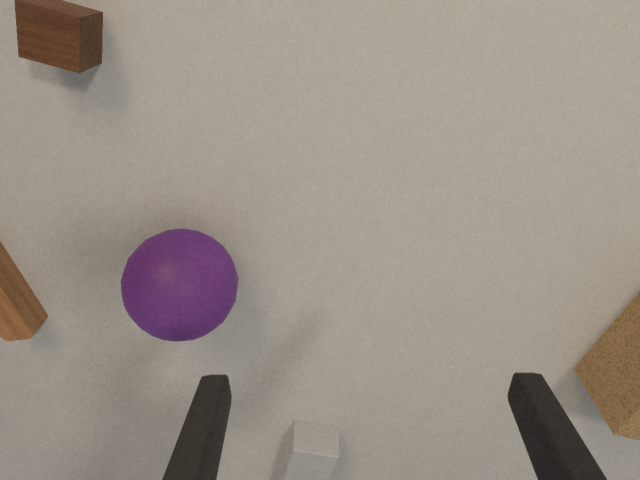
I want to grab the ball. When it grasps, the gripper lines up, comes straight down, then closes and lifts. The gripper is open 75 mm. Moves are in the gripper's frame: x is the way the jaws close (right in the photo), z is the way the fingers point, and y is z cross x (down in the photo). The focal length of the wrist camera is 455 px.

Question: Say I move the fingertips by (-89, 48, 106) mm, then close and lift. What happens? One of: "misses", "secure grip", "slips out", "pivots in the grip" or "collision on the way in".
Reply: secure grip
